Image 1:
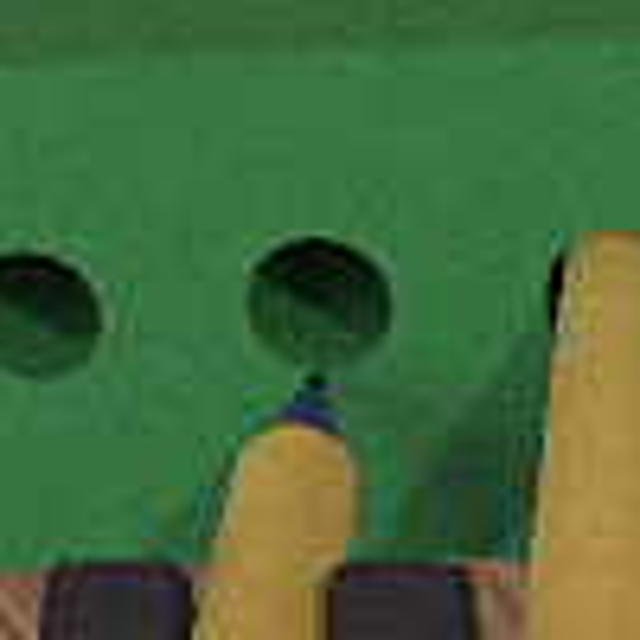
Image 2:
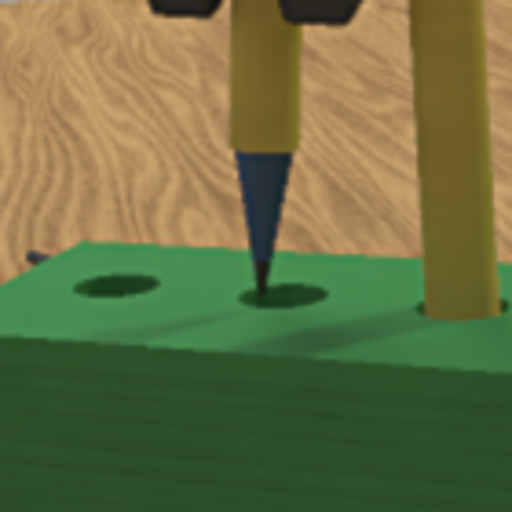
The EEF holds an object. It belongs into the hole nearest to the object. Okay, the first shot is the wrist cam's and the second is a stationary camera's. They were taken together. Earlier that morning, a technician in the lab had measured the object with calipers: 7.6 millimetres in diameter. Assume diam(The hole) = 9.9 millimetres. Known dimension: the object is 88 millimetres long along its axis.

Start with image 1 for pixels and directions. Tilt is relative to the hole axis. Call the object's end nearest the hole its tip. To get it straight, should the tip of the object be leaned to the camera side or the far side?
Lean it 5° to the camera side.
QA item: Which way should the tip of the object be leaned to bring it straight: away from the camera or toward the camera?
The tip should be leaned 5° toward the camera.
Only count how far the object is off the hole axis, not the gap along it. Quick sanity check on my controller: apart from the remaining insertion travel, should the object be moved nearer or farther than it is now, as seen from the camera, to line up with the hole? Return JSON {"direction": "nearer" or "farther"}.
{"direction": "nearer"}
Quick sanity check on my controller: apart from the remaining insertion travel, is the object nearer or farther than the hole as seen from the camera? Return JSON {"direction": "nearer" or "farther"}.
{"direction": "farther"}
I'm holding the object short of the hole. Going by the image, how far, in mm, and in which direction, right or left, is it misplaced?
1.3 mm, right
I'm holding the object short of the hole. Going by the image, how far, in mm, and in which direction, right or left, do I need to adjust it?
1.3 mm, left
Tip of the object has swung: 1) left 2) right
1
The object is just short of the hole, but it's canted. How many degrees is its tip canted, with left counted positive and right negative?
+2°
